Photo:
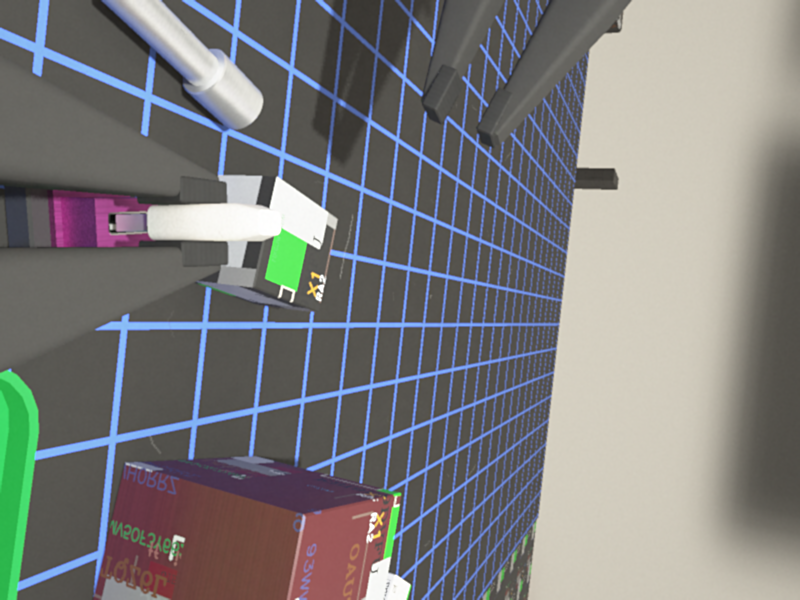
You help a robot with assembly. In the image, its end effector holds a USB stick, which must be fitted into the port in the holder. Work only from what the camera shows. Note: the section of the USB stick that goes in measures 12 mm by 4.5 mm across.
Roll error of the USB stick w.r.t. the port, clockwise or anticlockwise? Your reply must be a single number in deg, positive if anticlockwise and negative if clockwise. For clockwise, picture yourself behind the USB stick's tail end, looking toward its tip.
-4
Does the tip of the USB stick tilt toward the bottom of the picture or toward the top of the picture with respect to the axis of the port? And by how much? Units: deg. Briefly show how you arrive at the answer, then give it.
Tip at (133, 223)
30 mm back along its center line: (220, 222)
If it were straight, that would be at (220, 229)
The difference has a component of 6.6 px toward the top of the picture
At about 3.96 px/mm, that's 6.6 / 3.96 = 1.7 mm
Its tail end leans asin(1.7 / 30) = 3° that way, so its tip points toward the bottom of the picture
=> Down, 3°
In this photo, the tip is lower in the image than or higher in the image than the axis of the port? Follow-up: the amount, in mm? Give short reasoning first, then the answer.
Tip at (133, 223), port at (129, 223)
Gap along the axis ≈ 1.5 mm
Pushed straight in, it lands at (129, 223)
Its miss has a component of 0.3 px toward the bottom of the picture
Scale that way ≈ 3.66 px/mm
Offset = 0.3 / 3.66 = 0.1 mm
=> Lower, 0.1 mm
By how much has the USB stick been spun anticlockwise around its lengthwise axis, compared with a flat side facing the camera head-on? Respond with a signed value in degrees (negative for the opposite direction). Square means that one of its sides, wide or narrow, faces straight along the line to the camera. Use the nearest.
-2
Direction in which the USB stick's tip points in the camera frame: [-0.91, -0.05, 0.41]
